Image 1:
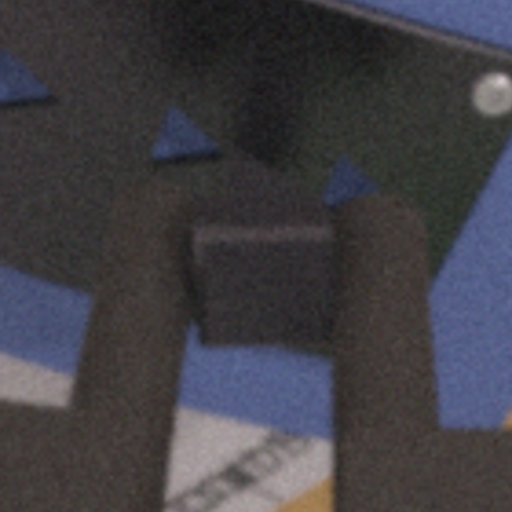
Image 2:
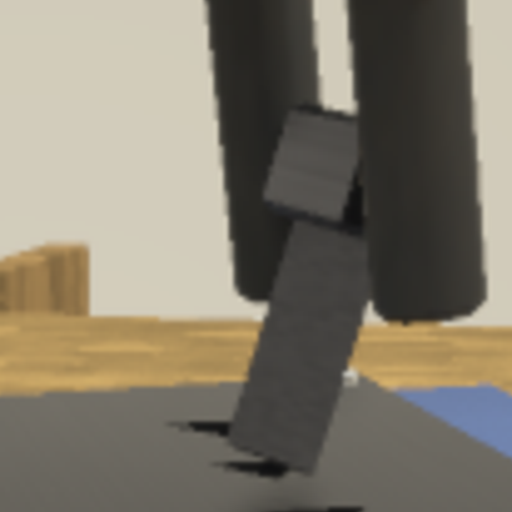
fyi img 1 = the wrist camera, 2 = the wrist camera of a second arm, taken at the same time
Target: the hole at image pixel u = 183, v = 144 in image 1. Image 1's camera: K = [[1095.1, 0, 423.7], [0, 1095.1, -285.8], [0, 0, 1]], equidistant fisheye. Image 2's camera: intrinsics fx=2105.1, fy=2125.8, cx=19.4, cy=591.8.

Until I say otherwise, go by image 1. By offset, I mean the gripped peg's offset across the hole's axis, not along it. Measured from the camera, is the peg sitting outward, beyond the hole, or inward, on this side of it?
Outward
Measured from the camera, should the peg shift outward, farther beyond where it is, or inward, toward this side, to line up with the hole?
Inward
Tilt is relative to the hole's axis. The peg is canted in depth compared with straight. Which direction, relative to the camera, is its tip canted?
Away from the camera
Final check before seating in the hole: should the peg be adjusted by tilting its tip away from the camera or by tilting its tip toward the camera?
It should be adjusted by tilting its tip 18.1° toward the camera.
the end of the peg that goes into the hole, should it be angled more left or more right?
right
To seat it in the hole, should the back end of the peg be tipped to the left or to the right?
left
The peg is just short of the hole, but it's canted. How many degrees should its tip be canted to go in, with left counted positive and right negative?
-2.5°
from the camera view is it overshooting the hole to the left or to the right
to the right
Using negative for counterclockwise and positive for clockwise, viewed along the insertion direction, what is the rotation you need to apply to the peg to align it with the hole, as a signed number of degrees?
+18.1°
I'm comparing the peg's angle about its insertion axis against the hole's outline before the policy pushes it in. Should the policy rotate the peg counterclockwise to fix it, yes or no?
No.
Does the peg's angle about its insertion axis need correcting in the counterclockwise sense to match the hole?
No.
